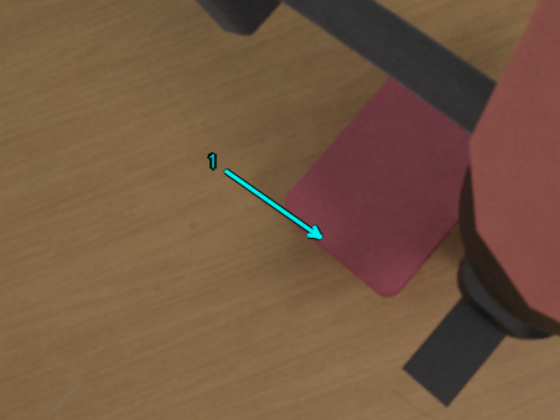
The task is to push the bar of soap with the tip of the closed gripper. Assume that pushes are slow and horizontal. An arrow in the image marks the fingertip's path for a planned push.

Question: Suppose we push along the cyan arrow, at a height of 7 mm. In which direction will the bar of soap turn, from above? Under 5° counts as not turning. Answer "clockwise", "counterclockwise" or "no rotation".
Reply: counterclockwise
